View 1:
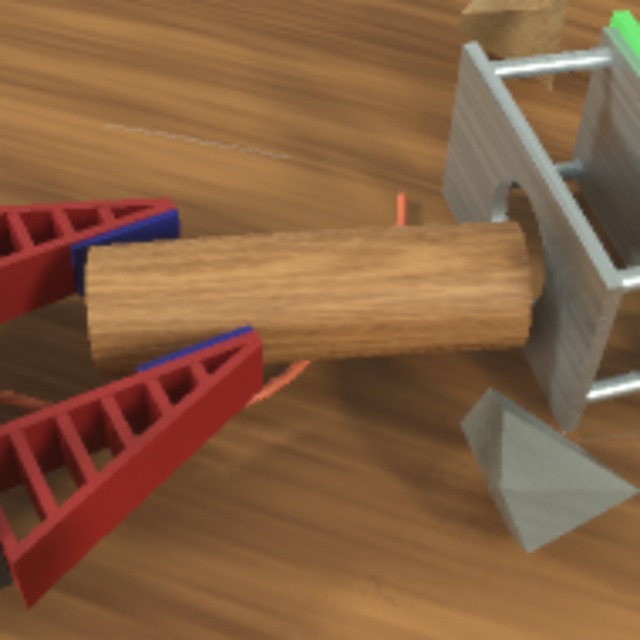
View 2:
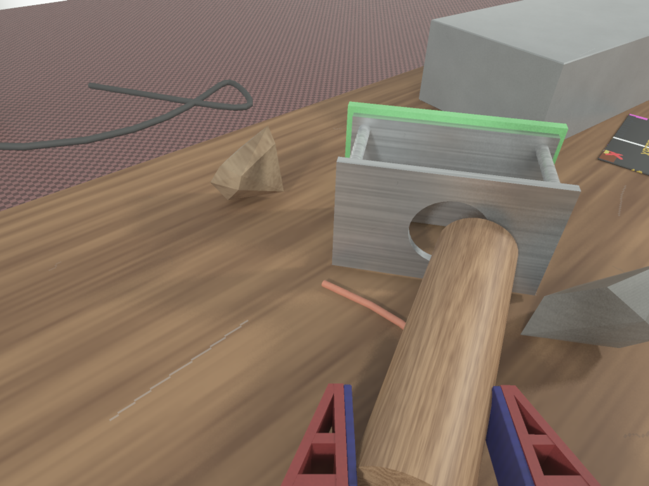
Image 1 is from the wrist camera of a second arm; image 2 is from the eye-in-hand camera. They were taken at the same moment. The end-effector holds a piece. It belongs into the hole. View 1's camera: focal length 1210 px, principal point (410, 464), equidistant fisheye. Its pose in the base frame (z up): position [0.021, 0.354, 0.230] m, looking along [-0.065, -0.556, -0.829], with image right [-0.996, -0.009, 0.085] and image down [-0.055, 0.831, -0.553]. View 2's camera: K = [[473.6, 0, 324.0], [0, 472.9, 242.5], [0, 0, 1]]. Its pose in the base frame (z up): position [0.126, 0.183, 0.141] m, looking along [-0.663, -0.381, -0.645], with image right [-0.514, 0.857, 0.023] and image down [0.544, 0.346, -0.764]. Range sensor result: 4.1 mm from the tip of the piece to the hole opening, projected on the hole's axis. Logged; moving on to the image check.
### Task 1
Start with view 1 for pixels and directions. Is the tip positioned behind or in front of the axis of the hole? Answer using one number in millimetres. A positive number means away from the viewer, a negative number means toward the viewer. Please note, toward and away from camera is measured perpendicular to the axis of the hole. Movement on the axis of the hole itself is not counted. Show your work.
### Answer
View 1: tip at (516, 284), hole at (517, 241)
View 2: tip at (476, 249), hole at (448, 234)
Let g be the gap along the axis, d the offset away from view 1's camera, and s the offset downward in view 1
s ≈ 9.7 mm
In view 1 it looks 1.9 mm out along the axis: 0.93 g + 0.37 d - 0.01 s = 1.9
In view 2 it looks 10.0 mm across the axis (right is positive): -0.77 d + 0.63 s = 10.0
Solving: g = 4.2 mm, d = -5.1 mm
So: -5.1
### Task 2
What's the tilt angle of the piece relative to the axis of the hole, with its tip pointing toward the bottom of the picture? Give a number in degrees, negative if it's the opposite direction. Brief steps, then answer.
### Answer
Tip at (516, 284)
50 mm back along its center line: (300, 296)
If it were straight, that would be at (308, 326)
The difference has a component of 31.5 px toward the top of the picture
At about 4.47 px/mm, that's 31.5 / 4.47 = 7.0 mm
Its rear end leans asin(7.0 / 50) = 8° that way, so its tip points toward the bottom of the picture
So: 8
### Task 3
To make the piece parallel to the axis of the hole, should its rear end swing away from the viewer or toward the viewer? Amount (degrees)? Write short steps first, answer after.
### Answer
If it were straight, the piece would be seen about 69° from end-on
It's seen about 78° from end-on
Its rear end leans 78 - 69 = 9° away from the viewer, so its tip points toward the viewer
So: Toward, 9°
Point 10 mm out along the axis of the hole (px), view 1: (477, 249)
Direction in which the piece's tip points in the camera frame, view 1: [0.99, -0.07, 0.12]
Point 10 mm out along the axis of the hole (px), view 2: (448, 251)
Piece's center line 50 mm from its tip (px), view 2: (447, 351)
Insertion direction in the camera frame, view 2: [0.20, -0.63, 0.75]
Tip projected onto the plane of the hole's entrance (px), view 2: (475, 243)
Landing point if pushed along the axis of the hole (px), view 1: (532, 280)
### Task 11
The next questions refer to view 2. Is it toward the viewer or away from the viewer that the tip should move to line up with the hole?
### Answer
Toward
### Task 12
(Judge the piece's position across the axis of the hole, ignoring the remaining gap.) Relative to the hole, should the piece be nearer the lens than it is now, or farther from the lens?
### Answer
Nearer
